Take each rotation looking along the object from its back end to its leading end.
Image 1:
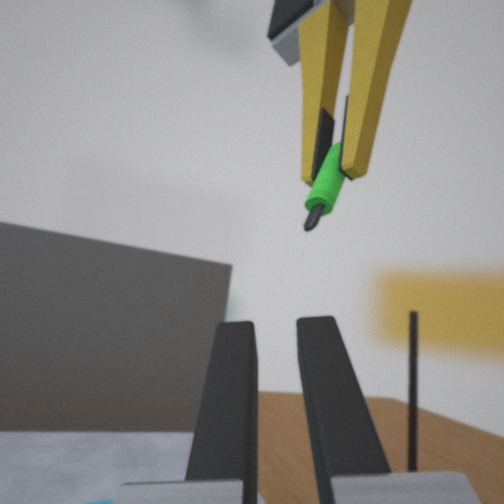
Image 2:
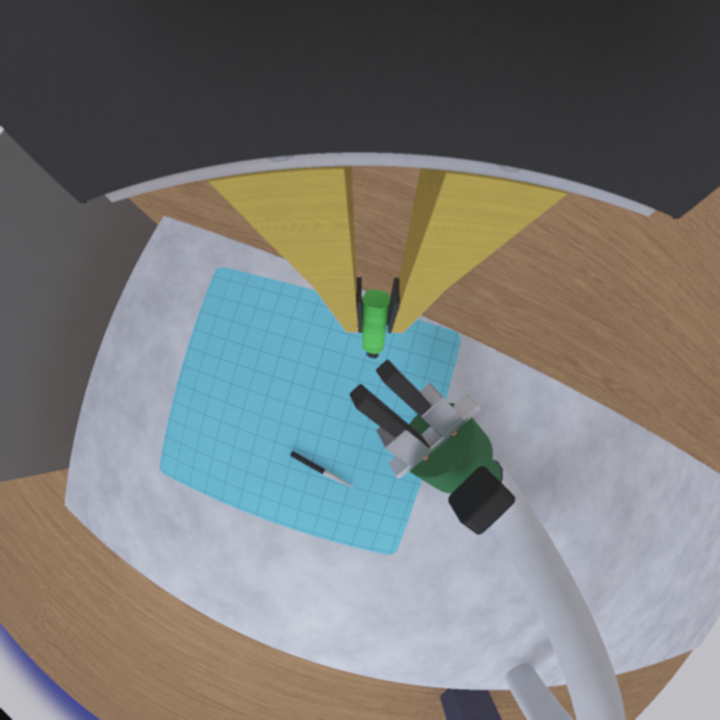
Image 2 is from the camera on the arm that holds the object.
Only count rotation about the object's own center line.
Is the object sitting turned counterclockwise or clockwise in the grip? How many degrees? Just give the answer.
clockwise, 12°
